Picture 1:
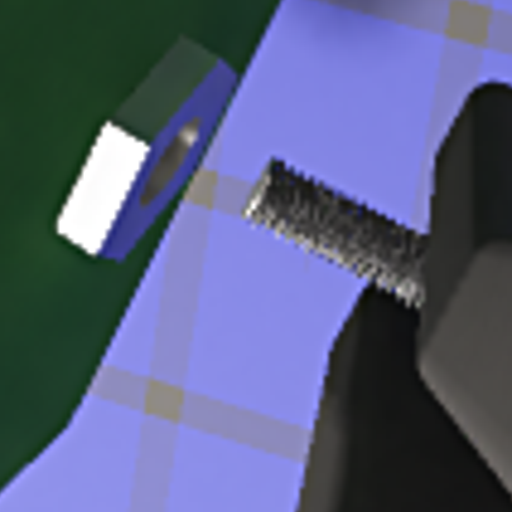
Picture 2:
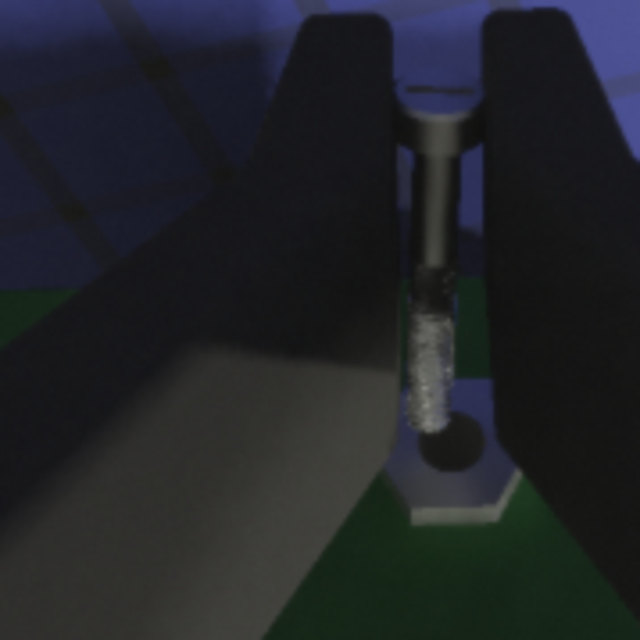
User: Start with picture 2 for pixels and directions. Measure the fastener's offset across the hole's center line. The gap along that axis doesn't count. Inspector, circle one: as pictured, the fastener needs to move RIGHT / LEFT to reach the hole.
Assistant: Right

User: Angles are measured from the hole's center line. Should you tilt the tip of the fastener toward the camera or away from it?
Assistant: away

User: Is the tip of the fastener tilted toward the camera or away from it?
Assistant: toward

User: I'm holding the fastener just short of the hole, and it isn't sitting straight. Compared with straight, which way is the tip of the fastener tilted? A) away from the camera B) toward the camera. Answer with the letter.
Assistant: B

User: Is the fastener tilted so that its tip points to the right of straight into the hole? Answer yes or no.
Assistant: no

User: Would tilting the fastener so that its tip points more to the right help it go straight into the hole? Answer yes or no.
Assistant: yes
